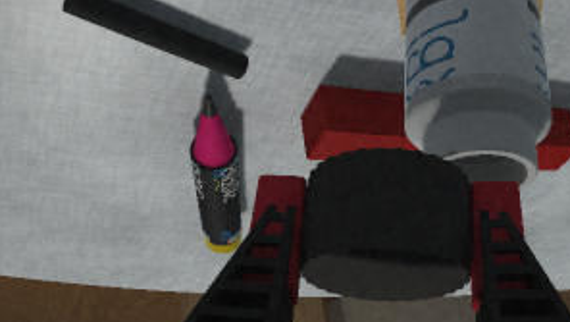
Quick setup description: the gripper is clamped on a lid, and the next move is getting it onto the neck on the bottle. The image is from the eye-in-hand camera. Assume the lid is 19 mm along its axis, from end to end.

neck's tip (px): (480, 176)
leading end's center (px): (389, 185)
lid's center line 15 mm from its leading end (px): (385, 256)
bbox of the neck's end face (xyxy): [425, 150, 536, 199]
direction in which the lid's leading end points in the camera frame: [0.05, -0.79, 0.61]
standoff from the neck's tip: 0.92 cm
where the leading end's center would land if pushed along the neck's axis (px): (390, 144)
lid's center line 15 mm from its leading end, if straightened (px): (386, 256)
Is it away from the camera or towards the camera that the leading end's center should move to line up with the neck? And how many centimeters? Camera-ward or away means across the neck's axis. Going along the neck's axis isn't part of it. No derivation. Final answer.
away, 1.55 cm
